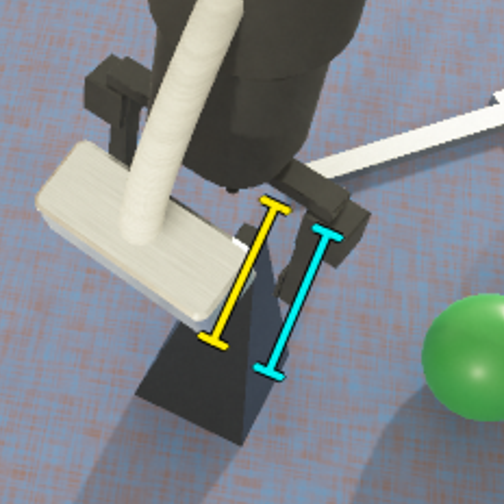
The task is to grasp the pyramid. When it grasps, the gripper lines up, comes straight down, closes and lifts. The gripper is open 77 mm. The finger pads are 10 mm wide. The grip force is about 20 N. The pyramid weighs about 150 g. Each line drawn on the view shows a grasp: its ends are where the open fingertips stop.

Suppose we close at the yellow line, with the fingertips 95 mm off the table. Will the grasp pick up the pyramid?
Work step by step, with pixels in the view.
Open fingertips: [213, 341] and [275, 205]
Way in: clear.
The fingers overlap it by 26 mm from their tips.
Width at the pads: 19 mm
Once gripped, the pads press on it about 10° from head-on.
Weight: about 150 g
Center of mass: [221, 338], 3 mm horizontally from the middle of where it's gripped
The pads can hold that.
Answer: Yes.
